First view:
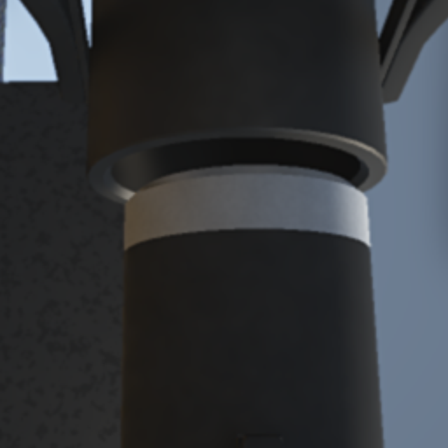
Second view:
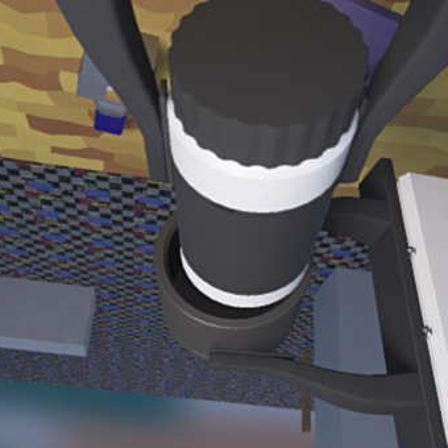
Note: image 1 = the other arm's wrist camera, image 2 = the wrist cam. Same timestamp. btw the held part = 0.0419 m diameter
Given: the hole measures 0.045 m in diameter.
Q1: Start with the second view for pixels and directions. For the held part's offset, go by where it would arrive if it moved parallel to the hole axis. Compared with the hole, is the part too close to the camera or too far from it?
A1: Too close

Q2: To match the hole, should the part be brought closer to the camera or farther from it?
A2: Farther

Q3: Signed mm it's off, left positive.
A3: -3.5 mm

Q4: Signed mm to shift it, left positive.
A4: 3.5 mm
